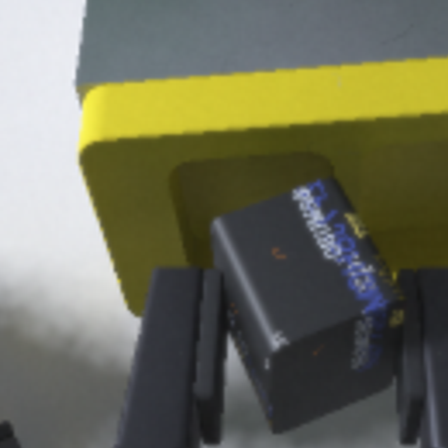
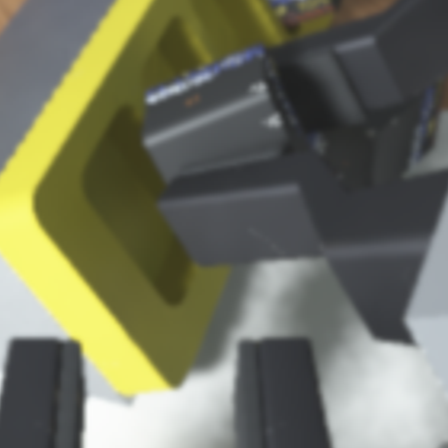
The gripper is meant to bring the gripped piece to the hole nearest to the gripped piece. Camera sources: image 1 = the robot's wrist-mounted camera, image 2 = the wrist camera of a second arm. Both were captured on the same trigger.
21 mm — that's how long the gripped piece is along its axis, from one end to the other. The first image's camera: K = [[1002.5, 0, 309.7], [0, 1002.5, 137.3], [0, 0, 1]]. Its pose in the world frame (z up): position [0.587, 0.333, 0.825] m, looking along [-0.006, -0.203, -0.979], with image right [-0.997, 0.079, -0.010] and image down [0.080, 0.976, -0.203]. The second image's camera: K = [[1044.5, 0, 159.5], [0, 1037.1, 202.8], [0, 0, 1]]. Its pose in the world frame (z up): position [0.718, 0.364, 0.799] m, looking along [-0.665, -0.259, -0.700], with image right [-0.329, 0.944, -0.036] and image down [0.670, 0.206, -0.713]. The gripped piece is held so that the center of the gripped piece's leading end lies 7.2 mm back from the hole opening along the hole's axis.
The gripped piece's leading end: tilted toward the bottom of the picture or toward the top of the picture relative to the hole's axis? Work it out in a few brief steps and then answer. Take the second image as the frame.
Leading end at [180, 174]
20 mm back along its center line: [287, 133]
If it were straight, that would be at [278, 149]
The difference has a component of 14.7 px toward the top of the picture
At about 5.96 px/mm, that's 14.7 / 5.96 = 2.5 mm
Its rear end leans asin(2.5 / 20) = 7° that way, so its leading end points toward the bottom of the picture
=> Down
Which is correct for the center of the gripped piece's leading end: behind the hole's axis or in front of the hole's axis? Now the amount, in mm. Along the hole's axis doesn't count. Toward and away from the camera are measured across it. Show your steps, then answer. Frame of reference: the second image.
The second image: leading end at [180, 174], hole at [151, 205]
The first image: leading end at [276, 250], hole at [258, 225]
Let g be the gap along the axis, d the offset away from the second image's camera, and s the offset downward in the second image
s ≈ -4.0 mm
In the second image it looks 6.2 mm out along the axis: 0.81 g + 0.59 d + 0.01 s = 6.2
In the first image it looks 2.6 mm across the axis (right is positive): 0.86 d - 0.51 s = 2.6
Solving: g = 7.2 mm, d = 0.7 mm
=> 0.7 mm behind
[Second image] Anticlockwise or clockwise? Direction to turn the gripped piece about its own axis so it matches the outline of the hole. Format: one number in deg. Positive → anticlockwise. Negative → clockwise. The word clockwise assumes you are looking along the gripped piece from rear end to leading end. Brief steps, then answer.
Across its leading end, its midline runs from [145, 110] to [213, 234]
Matched to the hole, that would run from [145, 112] to [213, 232]
So it's rolled about 3° clockwise
=> 3
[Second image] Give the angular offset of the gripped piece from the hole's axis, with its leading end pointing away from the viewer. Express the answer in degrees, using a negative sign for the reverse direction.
-20
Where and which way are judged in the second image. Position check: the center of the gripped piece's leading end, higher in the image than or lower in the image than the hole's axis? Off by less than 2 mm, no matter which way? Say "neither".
Higher
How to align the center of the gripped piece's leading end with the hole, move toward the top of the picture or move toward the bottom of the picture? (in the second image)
Down
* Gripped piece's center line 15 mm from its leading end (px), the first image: [317, 332]
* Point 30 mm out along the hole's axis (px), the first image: [264, 399]
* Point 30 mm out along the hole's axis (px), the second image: [297, 170]
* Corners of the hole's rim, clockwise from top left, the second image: [126, 93], [216, 223], [176, 317], [73, 183]
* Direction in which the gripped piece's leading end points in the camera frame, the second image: [-0.90, 0.35, 0.27]
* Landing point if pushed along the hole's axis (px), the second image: [148, 182]
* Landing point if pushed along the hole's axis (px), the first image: [274, 212]
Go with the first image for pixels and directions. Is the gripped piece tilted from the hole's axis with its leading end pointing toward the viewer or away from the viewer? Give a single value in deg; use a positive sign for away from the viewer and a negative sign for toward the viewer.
-4
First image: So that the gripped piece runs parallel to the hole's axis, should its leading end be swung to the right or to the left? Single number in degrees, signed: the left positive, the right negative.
-21
